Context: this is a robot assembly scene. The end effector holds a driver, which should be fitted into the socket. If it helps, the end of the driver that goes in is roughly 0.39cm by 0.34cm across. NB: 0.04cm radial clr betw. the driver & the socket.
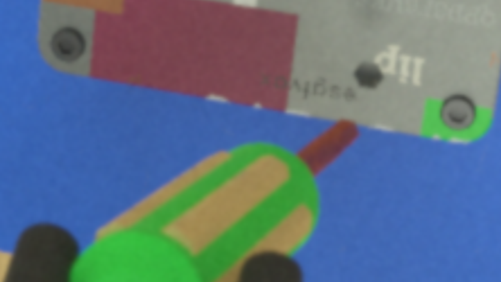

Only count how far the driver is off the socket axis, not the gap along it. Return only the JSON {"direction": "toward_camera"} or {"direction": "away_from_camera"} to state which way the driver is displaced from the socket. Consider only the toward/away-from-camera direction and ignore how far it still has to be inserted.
{"direction": "toward_camera"}
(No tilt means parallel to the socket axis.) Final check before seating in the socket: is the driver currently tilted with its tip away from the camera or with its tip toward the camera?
It is tilted with its tip 8° away from the camera.
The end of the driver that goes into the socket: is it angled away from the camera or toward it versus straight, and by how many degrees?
Away from the camera, 8°
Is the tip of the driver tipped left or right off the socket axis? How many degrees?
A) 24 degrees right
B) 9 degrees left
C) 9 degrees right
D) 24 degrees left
C
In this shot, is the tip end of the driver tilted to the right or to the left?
It's tilted to the right.
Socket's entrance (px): (368, 75)
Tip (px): (346, 131)
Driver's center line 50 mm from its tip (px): (247, 212)
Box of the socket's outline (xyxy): [354, 62, 382, 88]
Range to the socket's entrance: 27.3 cm
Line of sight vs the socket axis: 21 degrees
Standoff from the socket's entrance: 26 mm
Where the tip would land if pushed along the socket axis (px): (369, 68)
